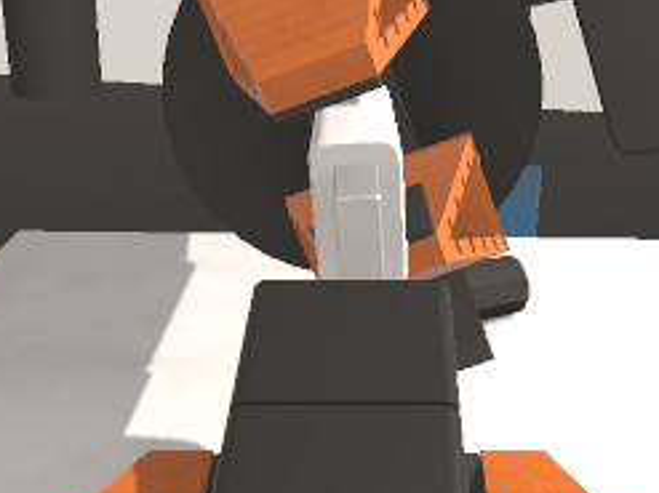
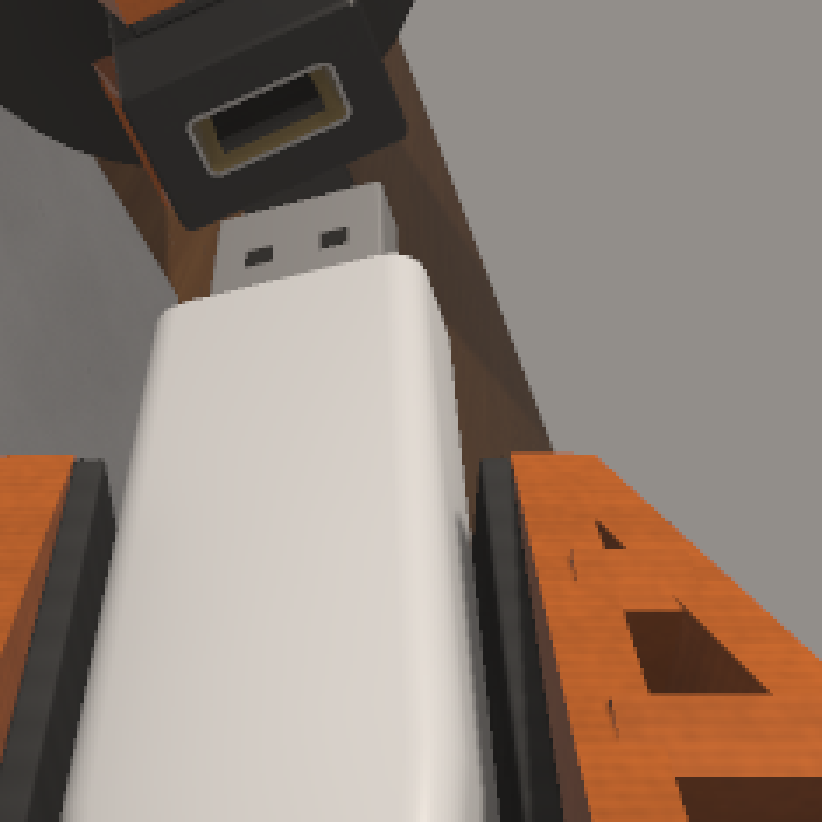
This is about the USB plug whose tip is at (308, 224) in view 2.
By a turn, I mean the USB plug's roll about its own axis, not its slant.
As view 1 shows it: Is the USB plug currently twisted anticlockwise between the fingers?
no
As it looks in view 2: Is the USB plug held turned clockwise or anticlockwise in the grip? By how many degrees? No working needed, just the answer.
16.9 degrees anticlockwise
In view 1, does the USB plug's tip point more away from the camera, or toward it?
toward
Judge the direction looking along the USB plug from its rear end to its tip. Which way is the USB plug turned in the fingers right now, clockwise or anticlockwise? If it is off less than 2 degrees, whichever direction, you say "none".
anticlockwise
